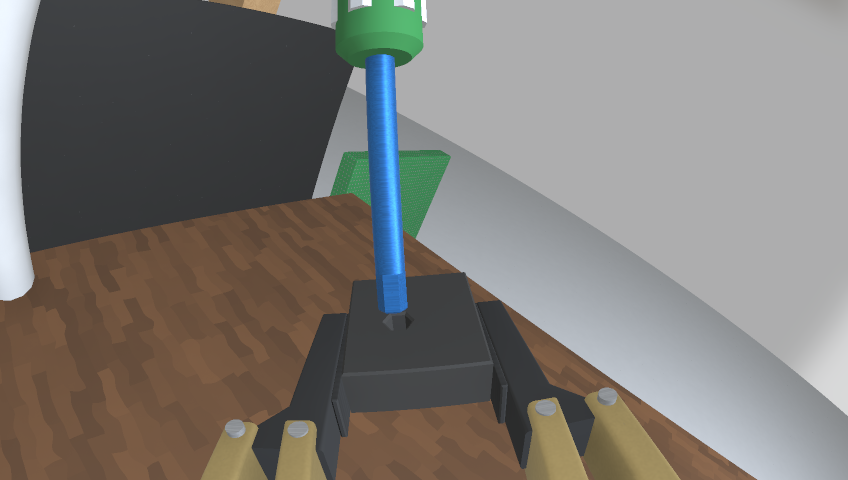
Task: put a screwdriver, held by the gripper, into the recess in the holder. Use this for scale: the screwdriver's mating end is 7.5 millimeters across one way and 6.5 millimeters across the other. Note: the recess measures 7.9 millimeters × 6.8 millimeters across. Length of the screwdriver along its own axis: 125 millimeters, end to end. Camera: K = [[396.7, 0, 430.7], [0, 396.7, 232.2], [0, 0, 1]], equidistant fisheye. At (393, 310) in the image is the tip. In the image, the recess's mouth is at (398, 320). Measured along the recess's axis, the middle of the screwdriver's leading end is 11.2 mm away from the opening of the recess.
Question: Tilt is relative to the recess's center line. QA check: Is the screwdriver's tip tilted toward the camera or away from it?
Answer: The tip is tilted 21° toward the camera.

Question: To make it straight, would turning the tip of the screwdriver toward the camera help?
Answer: No

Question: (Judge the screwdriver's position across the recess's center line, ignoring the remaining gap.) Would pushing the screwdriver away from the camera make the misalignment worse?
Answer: No
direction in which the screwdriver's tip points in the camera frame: [0.05, 0.99, 0.10]
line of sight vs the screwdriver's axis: 73°
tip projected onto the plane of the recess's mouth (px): (397, 342)
